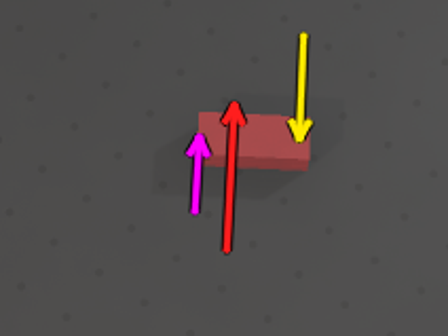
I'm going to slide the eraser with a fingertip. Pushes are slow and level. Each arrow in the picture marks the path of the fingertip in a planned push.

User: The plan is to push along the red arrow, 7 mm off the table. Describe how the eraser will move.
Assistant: It slides, and turns clockwise by about 55° (seen from above).
